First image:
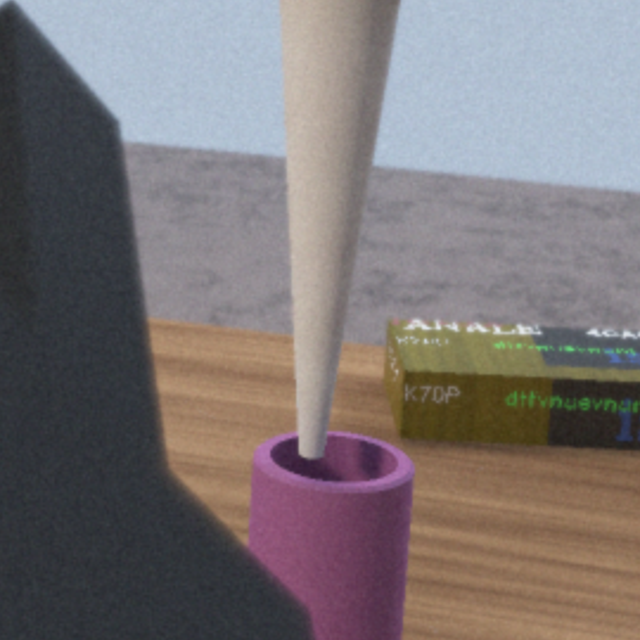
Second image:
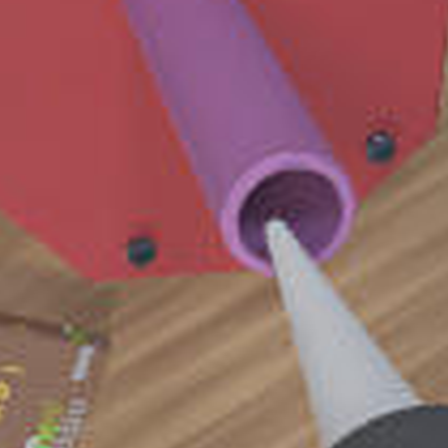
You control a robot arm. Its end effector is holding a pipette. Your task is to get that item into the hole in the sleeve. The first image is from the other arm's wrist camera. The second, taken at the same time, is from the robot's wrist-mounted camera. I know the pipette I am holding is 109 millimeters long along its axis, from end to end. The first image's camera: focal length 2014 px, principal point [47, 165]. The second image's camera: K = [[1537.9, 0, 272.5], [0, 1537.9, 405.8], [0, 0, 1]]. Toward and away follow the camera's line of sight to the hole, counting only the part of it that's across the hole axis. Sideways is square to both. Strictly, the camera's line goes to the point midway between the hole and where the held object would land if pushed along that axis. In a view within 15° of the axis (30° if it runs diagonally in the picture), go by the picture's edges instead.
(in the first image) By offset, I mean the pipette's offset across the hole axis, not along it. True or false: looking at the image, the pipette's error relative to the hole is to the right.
False
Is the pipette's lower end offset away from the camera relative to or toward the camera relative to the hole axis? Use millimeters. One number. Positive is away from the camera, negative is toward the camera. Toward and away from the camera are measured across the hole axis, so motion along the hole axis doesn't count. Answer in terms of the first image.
0.1
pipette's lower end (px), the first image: [311, 454]
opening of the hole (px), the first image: [333, 457]
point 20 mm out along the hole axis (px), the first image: [347, 250]
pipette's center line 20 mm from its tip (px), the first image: [324, 247]
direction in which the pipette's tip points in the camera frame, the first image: [-0.03, 0.97, 0.23]
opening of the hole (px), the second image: [290, 217]
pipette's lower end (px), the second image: [275, 229]
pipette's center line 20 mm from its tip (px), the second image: [323, 327]
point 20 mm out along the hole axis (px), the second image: [340, 314]
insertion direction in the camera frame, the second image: [-0.23, -0.57, 0.79]
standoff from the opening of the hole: 0.1 mm
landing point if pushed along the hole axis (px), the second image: [274, 229]
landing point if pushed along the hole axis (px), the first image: [311, 455]
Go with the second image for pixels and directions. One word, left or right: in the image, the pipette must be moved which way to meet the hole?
right
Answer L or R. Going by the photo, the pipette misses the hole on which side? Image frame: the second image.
L
